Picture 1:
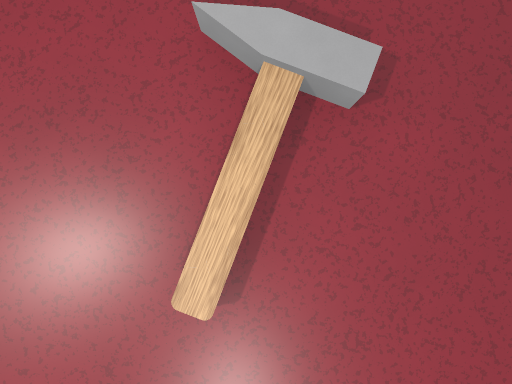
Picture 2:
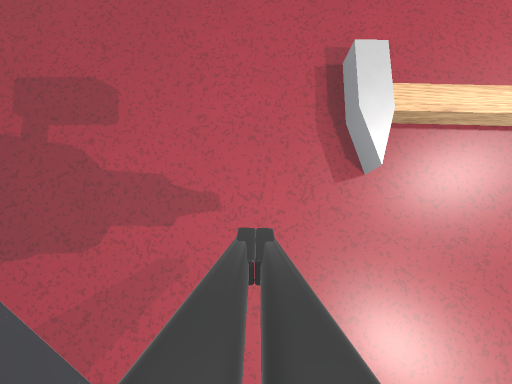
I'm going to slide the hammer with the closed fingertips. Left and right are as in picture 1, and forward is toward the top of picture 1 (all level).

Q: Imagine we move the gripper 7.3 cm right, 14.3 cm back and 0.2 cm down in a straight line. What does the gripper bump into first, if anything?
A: Nothing
